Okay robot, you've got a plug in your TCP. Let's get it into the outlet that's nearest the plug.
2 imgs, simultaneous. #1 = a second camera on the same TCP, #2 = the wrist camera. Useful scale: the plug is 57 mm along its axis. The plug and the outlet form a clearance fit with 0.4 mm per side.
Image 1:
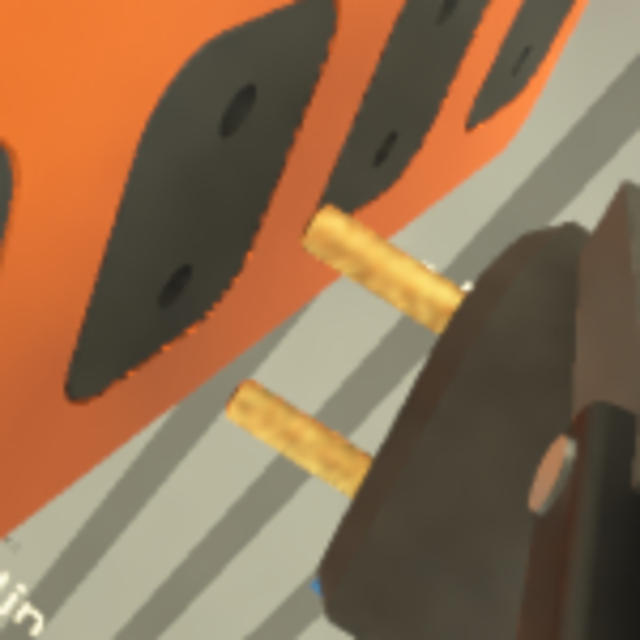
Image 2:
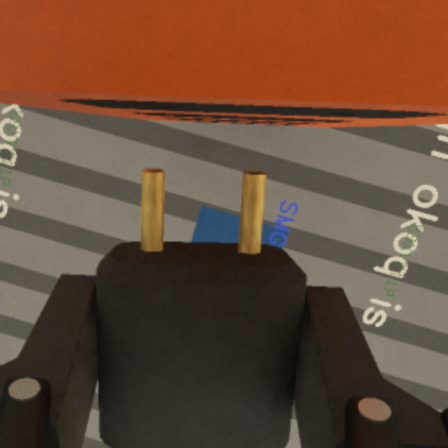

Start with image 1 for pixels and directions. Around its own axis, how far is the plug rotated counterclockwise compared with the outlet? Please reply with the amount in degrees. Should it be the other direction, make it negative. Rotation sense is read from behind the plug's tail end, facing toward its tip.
-6.5

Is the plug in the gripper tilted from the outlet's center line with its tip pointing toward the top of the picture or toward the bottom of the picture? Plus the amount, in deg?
down, 1.5°

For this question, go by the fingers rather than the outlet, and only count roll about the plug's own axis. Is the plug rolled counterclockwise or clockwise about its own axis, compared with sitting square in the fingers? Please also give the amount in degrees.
clockwise, 3.6°

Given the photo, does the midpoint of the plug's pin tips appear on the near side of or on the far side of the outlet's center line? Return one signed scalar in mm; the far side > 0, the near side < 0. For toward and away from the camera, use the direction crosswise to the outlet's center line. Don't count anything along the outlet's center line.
3.4
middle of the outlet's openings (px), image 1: (204, 203)
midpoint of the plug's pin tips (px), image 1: (272, 313)
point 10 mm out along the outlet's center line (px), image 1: (299, 267)
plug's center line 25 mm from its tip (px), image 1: (509, 465)
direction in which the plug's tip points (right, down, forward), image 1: [-0.84, -0.54, 0.04]
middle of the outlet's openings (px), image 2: (239, 117)
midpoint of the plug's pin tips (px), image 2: (204, 170)
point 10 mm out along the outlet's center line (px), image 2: (234, 175)
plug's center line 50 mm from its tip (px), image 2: (193, 408)
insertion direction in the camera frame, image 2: [0.04, -0.94, -0.33]
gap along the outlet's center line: 9.4 mm
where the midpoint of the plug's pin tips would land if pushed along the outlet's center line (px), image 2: (207, 116)
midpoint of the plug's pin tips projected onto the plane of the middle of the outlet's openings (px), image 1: (186, 255)

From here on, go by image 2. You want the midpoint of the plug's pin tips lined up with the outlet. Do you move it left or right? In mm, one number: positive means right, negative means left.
5.8

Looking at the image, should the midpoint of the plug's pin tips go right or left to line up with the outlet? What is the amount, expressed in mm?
right, 5.8 mm

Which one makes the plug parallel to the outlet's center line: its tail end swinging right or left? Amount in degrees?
left, 1.0°
